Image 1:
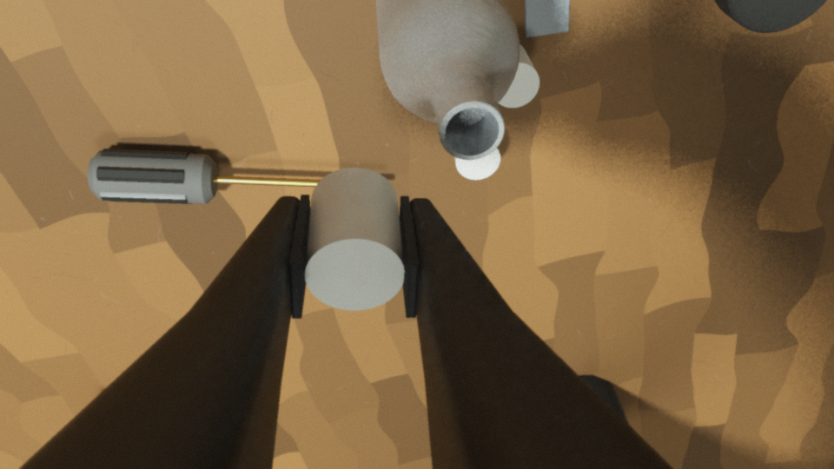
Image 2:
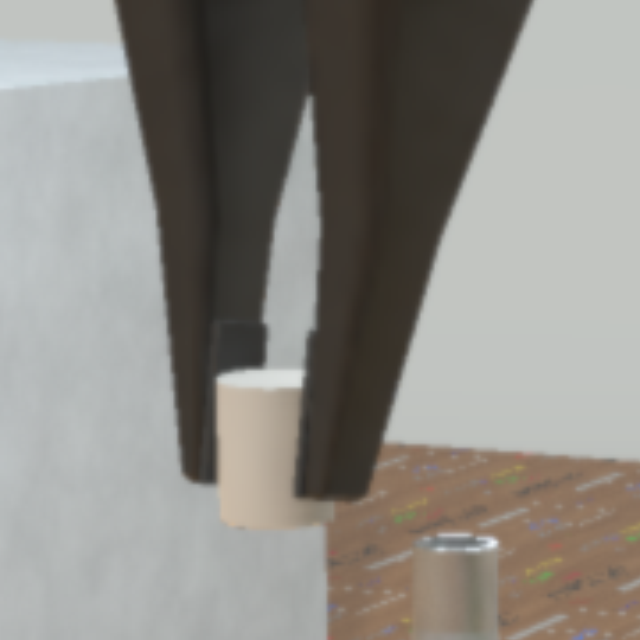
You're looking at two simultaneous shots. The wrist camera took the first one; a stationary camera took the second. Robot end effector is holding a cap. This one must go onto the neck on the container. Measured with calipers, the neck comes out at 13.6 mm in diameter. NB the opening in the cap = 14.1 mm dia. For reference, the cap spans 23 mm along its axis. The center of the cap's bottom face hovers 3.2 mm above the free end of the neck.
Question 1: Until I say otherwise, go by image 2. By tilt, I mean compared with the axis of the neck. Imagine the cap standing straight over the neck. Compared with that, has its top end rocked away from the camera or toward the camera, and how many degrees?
Toward the camera, 2 degrees.
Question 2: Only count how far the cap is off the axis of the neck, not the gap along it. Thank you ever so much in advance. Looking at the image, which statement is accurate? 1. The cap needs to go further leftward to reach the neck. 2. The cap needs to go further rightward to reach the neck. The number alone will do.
2
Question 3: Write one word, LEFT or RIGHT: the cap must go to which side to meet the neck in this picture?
RIGHT
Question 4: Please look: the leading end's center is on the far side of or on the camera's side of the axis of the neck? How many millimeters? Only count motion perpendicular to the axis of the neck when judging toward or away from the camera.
far side, 3.7 mm
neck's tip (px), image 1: (472, 132)
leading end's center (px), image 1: (354, 202)
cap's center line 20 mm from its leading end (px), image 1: (355, 266)
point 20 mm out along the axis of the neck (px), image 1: (487, 186)
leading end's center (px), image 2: (277, 518)
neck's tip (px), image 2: (455, 542)
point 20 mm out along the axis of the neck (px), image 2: (455, 418)
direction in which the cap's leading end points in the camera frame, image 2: [0.00, 0.96, 0.28]
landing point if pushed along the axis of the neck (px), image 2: (277, 538)
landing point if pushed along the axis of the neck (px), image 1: (354, 194)
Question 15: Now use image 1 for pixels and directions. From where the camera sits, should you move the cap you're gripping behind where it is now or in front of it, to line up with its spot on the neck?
In front
